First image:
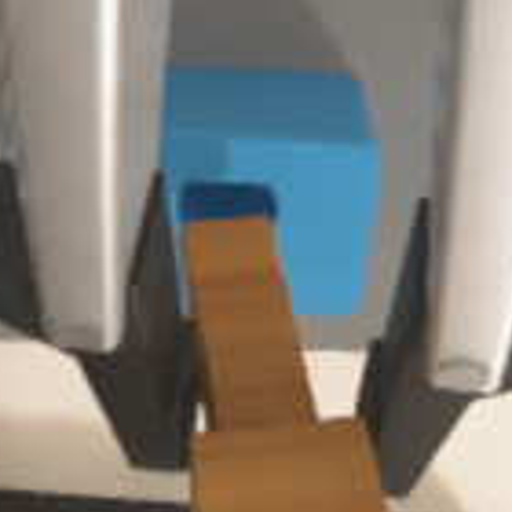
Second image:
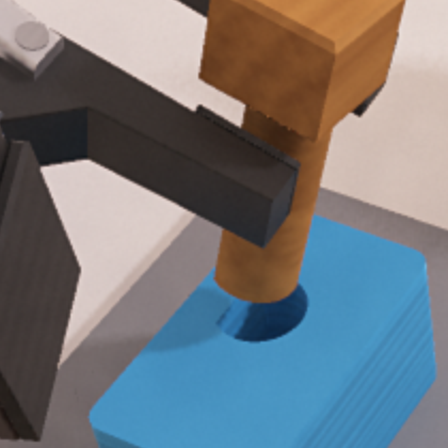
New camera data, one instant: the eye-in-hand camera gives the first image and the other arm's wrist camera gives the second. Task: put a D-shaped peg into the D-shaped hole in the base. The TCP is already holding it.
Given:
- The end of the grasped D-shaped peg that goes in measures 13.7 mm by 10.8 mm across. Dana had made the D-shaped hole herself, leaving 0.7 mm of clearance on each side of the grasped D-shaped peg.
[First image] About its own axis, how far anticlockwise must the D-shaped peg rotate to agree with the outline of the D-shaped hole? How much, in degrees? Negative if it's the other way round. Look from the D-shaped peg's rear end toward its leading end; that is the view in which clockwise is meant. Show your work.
Across its leading end, its midline runs from x=177, y=242 to x=272, y=235
Matched to the D-shaped hole, that would run from x=177, y=242 to x=272, y=235
So it's rolled about 0°
=> 0
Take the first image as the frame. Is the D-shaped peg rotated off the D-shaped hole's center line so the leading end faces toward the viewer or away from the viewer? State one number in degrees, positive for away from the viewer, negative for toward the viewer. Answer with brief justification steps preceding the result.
Leading end at x=225, y=238
30 mm back along its center line: x=260, y=416
If it were straight, that would be at x=215, y=380
The difference has a component of 40.4 px away from the viewer
At about 6.12 px/mm, that's 40.4 / 6.12 = 6.6 mm
Its rear end leans asin(6.6 / 30) = 13° that way, so its leading end points toward the viewer
=> -13
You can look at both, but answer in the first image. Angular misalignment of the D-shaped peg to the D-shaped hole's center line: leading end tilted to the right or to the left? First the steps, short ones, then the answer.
Leading end at x=225, y=238
30 mm back along its center line: x=260, y=416
If it were straight, that would be at x=215, y=380
The difference has a component of 48.3 px to the right
At about 8.44 px/mm, that's 48.3 / 8.44 = 5.7 mm
Its rear end leans asin(5.7 / 30) = 11° that way, so its leading end points to the left
=> Left
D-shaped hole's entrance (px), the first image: x=226, y=209
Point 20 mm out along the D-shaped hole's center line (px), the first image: x=220, y=288
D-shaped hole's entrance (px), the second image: x=260, y=306
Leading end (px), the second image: x=254, y=272
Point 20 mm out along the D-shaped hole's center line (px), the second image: x=241, y=215
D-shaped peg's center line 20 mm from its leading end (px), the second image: x=274, y=174
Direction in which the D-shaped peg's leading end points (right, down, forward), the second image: [-0.25, 0.67, 0.70]
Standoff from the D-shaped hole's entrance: 7.9 mm
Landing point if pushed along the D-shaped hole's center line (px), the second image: x=261, y=306
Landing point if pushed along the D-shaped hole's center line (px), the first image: x=227, y=210
